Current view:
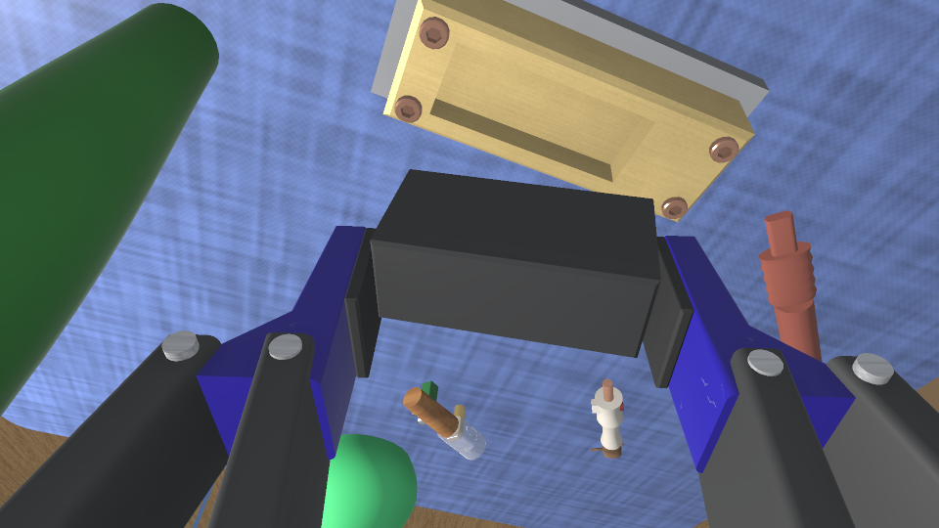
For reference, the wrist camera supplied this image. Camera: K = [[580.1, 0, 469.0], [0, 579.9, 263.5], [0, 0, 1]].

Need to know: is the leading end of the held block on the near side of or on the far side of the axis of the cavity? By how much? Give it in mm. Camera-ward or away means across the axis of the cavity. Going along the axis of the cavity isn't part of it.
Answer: 7 mm to the far side
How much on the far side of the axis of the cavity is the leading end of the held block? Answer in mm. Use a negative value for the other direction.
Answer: 7
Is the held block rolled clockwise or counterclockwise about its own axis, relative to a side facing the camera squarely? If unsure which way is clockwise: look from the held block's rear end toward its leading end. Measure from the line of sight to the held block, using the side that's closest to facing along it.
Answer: counterclockwise
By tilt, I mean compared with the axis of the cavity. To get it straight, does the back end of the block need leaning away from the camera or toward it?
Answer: Away from the camera
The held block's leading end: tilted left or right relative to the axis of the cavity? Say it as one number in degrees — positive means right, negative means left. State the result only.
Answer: 6
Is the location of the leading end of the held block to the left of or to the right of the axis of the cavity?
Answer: left
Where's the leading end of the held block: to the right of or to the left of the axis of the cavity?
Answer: left
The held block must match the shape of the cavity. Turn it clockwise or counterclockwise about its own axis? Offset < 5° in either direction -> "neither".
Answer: clockwise
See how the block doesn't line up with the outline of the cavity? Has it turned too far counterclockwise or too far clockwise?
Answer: counterclockwise
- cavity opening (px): (541, 118)
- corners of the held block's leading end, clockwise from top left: (413, 170), (648, 199), (631, 267), (416, 237)
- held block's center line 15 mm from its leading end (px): (515, 261)
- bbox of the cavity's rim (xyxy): [429, 41, 656, 182]
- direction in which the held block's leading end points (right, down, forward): [0.19, -0.61, 0.77]
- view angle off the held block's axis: 34°
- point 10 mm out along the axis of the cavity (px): (541, 141)
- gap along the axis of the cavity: 29 mm
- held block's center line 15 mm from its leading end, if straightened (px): (523, 269)
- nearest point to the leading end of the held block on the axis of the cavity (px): (542, 193)
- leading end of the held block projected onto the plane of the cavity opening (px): (526, 143)
